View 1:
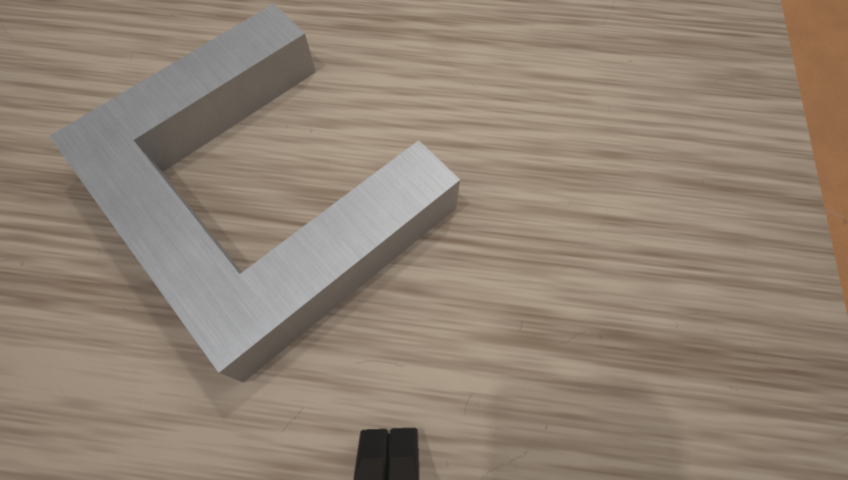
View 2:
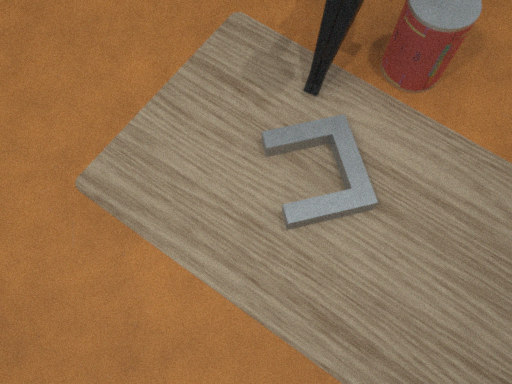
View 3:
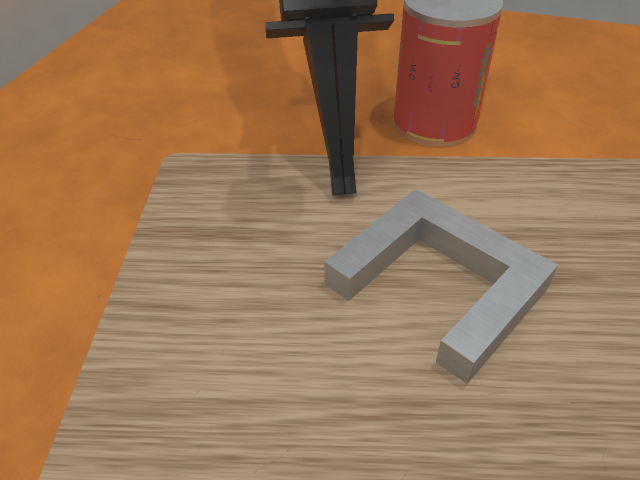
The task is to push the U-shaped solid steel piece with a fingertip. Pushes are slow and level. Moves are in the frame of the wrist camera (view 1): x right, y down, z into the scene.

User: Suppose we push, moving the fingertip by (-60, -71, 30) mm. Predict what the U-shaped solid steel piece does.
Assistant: It slides, and turns clockwise by about 10° (seen from above).

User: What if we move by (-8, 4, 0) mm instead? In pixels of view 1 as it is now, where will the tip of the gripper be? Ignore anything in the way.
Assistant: (364, 458)
